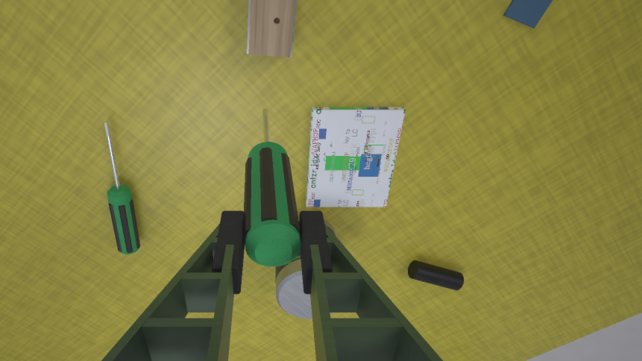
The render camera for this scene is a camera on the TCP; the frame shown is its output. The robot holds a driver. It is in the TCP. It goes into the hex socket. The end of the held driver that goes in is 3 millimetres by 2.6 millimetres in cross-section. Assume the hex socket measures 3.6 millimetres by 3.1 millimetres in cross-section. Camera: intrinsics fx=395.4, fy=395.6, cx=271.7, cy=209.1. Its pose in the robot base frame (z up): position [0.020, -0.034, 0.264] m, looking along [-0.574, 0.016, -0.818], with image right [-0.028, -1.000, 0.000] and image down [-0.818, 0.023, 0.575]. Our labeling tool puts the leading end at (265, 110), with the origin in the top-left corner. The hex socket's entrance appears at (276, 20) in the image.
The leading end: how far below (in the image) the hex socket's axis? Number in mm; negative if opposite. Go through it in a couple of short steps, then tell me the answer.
Leading end at (265, 110), hex socket at (276, 20)
Gap along the axis ≈ 33.6 mm
Pushed straight in, it lands at (265, 90)
Its miss has a component of 69.4 px toward the bottom of the picture
Scale that way ≈ 1.79 px/mm
Offset = 69.4 / 1.79 = 38.8 mm
So: 38.8

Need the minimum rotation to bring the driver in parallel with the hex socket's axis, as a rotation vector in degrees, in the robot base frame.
[-2, 0, 0]

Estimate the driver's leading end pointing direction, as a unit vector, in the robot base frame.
[0.00, 0.04, -1.00]

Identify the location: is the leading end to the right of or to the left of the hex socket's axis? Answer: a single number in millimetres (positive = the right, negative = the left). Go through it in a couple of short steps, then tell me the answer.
Leading end at (265, 110), hex socket at (276, 20)
Gap along the axis ≈ 33.6 mm
Pushed straight in, it lands at (265, 90)
Its miss has a component of 11.0 px to the left
Scale that way ≈ 1.72 px/mm
Offset = 11.0 / 1.72 = 6.4 mm
So: -6.4

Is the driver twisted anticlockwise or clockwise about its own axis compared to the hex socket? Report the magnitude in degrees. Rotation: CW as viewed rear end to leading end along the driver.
Unclear from this view: probably between 23 degrees clockwise and 20 degrees anticlockwise. I'd look again from closer, or from another side.

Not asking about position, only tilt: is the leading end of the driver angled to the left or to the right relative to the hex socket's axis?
Left

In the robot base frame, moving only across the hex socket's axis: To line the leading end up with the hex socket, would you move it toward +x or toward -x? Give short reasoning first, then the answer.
Move to the right ≈ 6.4 mm, along [-0.03, -1.00, 0.00]
Move toward the bottom of the picture ≈ -38.8 mm, along [-1.00, 0.03, 0.00]
x: 6.4 × -0.03 + -38.8 × -1.0 = 38.6 mm
So: +x
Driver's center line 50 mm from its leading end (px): (267, 153)
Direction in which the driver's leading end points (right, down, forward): [-0.04, -0.58, 0.82]
